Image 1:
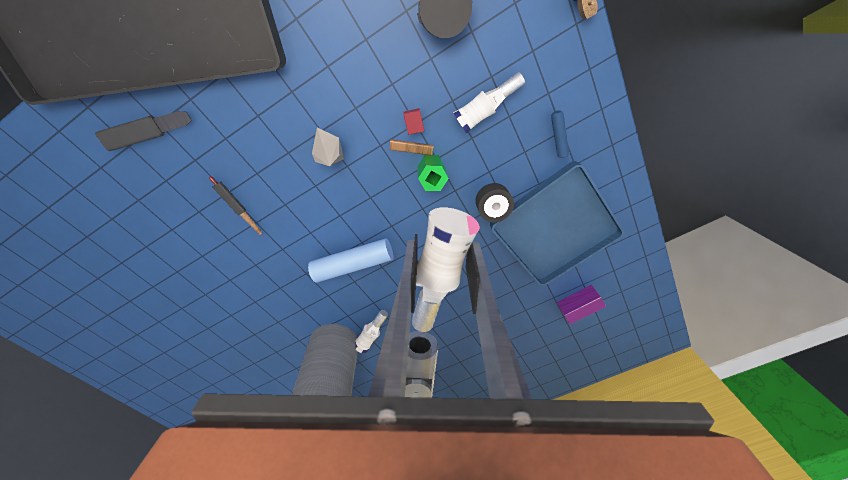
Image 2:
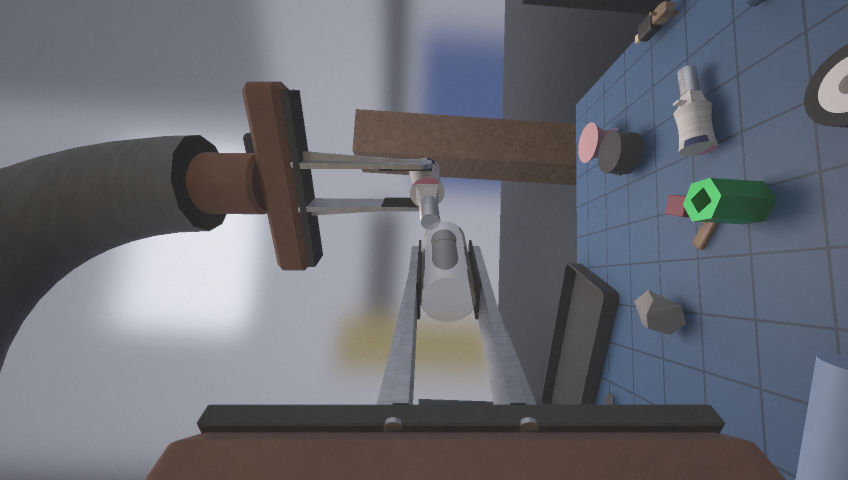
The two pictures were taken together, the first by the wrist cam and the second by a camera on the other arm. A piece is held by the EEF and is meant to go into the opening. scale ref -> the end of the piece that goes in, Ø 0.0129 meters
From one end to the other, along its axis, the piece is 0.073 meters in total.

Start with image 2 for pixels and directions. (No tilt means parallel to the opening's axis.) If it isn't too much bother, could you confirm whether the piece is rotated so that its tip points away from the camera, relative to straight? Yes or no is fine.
Yes

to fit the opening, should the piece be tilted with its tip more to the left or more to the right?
left

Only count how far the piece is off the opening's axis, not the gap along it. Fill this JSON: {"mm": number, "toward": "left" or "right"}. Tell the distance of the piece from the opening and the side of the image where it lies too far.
{"mm": 7.6, "toward": "left"}
